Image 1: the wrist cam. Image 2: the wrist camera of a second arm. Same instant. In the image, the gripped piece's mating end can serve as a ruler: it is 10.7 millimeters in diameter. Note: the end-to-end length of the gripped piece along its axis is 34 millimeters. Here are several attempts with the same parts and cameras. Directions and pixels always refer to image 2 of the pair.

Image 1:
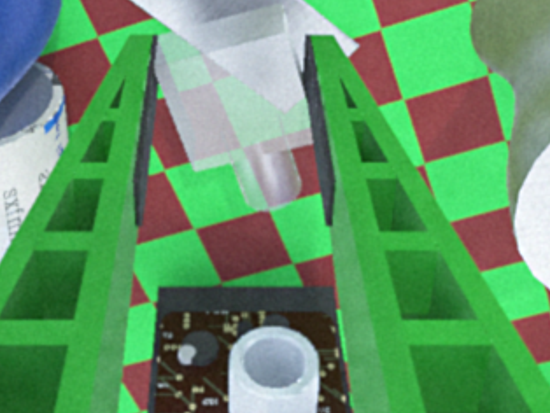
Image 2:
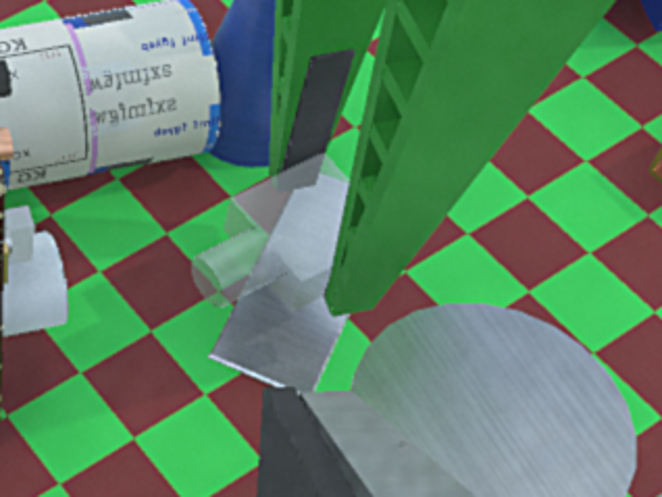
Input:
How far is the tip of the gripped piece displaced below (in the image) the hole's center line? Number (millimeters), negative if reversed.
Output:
6.2
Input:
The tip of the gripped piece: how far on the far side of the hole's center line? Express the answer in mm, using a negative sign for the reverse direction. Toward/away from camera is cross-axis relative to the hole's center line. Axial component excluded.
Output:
10.8
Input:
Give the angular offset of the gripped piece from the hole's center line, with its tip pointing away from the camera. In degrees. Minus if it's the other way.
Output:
-9
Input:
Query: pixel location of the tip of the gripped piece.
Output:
[207, 282]

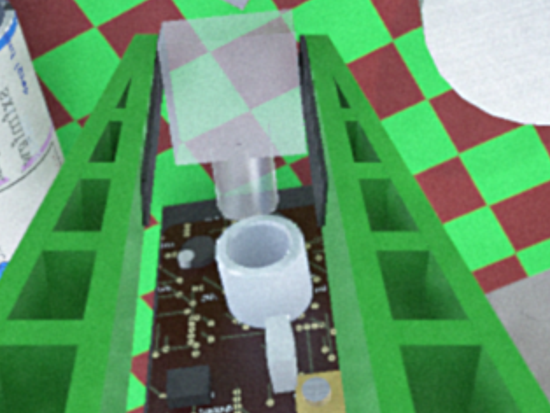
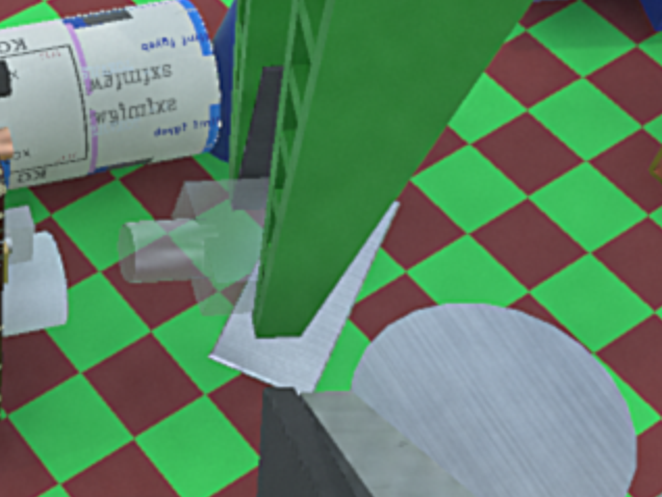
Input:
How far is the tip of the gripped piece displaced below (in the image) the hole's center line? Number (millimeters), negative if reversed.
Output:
-1.8
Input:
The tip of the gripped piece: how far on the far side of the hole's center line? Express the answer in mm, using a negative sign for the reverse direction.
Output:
-2.9
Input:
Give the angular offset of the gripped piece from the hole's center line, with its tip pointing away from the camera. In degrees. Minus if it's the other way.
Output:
-4
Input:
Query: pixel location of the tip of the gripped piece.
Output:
[126, 252]
